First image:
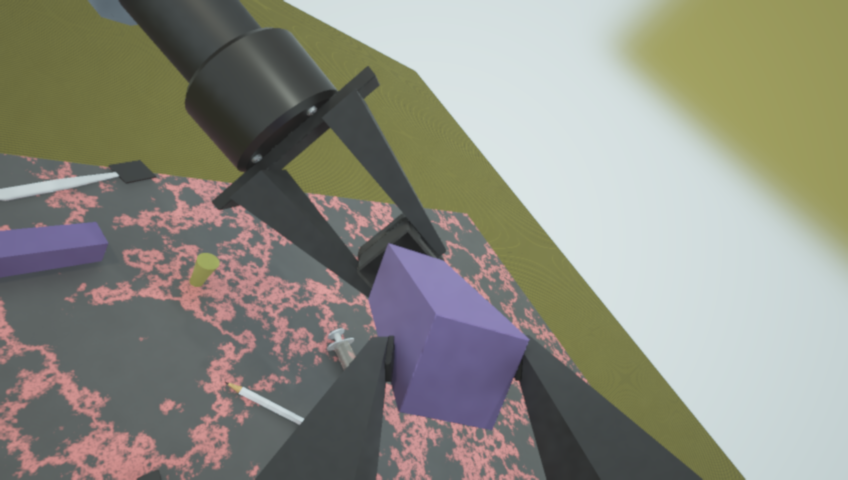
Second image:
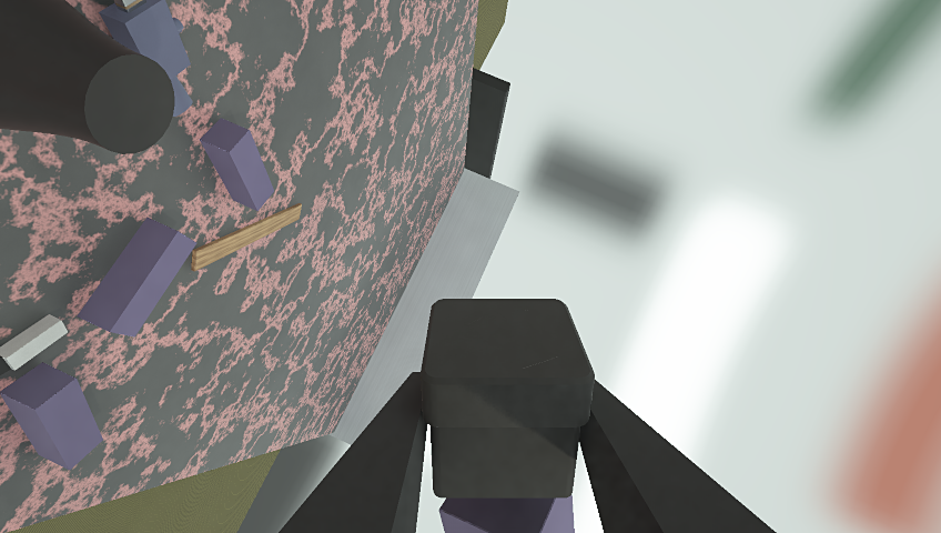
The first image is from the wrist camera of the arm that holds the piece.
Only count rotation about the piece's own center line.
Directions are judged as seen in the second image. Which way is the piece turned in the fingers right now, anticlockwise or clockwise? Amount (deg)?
anticlockwise, 21°

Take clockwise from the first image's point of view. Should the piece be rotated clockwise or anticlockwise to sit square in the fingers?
anticlockwise

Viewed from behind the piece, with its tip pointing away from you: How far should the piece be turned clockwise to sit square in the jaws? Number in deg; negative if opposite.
-21

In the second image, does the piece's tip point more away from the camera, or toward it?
toward
